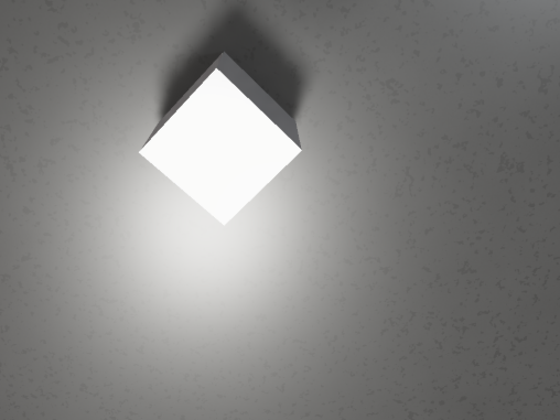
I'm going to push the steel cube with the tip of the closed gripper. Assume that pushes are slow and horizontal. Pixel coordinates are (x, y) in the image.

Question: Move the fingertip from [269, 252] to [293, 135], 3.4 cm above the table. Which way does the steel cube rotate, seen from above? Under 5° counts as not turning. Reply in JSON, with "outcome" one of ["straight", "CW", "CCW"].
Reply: {"outcome": "CCW"}
